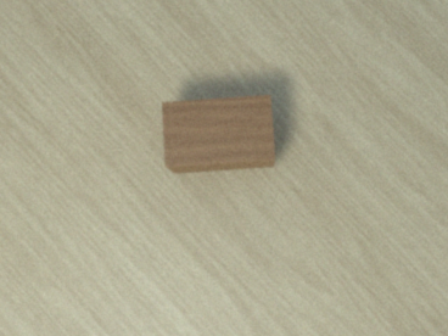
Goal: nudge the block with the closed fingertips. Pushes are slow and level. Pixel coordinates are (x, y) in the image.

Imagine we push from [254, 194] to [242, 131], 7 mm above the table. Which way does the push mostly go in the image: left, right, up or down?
up

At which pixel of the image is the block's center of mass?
[220, 136]

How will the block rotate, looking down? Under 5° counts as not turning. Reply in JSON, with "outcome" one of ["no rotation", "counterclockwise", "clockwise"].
{"outcome": "counterclockwise"}
